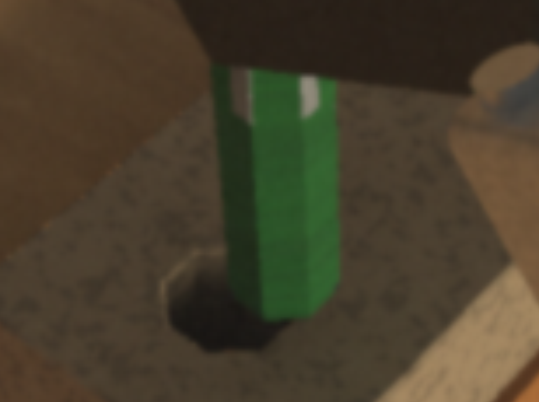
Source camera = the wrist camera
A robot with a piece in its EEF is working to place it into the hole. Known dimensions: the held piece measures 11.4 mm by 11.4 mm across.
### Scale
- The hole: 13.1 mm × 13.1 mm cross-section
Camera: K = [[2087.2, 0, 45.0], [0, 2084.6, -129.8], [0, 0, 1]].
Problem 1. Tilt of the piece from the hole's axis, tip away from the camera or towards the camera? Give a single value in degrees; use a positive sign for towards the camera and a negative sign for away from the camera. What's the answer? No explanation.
-7
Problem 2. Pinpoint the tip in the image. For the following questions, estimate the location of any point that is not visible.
[283, 275]
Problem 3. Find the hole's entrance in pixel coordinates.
[227, 299]
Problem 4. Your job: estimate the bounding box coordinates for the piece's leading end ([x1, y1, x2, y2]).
[235, 235, 331, 316]
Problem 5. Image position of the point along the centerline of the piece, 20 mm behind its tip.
[276, 160]
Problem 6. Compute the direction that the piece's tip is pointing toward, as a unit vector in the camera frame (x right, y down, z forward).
[0.11, 0.70, 0.71]
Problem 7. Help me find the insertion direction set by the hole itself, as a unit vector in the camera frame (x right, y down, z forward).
[0.04, 0.78, 0.63]
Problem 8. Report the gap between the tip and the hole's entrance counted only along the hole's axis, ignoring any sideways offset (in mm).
3.9
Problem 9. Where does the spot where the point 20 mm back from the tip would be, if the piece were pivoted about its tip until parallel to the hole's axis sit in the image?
[289, 143]
